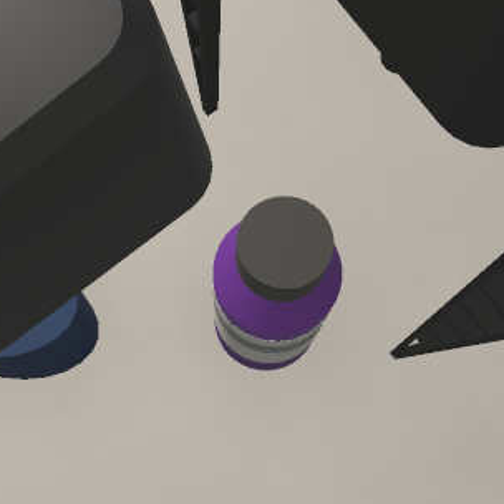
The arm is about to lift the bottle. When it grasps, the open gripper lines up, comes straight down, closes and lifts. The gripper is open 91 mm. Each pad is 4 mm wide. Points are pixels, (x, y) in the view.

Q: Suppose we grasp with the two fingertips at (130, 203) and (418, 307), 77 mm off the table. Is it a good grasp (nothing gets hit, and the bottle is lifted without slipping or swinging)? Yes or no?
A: Yes
